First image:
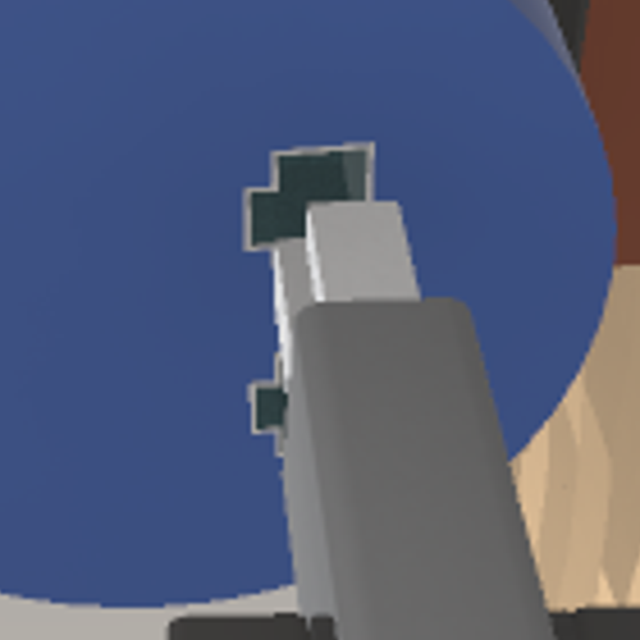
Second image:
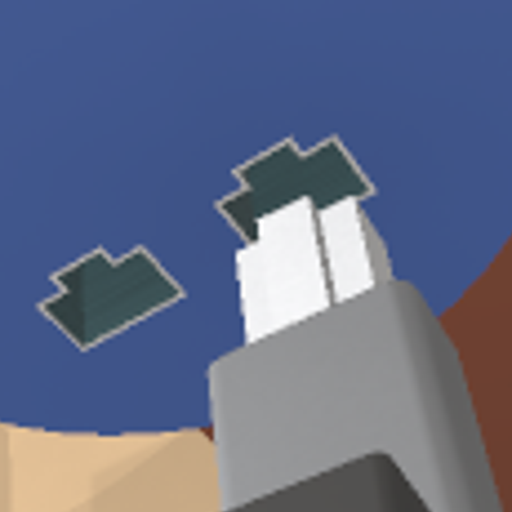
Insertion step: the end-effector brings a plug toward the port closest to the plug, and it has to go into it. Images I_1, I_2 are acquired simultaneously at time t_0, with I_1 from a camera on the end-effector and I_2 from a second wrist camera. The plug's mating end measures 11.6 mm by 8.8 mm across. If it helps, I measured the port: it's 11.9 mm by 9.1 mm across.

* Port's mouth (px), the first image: [321, 213]
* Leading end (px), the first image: [346, 260]
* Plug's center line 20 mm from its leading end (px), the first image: [380, 444]
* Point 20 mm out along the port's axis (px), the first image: [351, 385]
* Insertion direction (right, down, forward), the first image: [0.01, -0.71, 0.70]
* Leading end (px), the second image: [309, 247]
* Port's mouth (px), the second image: [294, 197]
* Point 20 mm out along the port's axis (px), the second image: [322, 343]
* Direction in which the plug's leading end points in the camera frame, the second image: [0.01, -0.71, 0.70]
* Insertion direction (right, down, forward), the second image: [0.01, -0.71, 0.70]
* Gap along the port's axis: 6 mm
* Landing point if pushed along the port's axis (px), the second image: [301, 205]
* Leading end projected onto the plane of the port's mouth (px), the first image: [337, 212]
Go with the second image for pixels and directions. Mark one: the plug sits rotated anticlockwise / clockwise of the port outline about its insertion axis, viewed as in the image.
clockwise
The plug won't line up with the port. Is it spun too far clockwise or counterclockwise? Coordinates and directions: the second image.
It's spun 3° too far clockwise.
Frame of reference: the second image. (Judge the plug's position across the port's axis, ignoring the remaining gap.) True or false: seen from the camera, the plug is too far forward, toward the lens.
False
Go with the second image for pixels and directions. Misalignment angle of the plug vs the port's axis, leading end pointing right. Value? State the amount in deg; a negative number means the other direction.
0
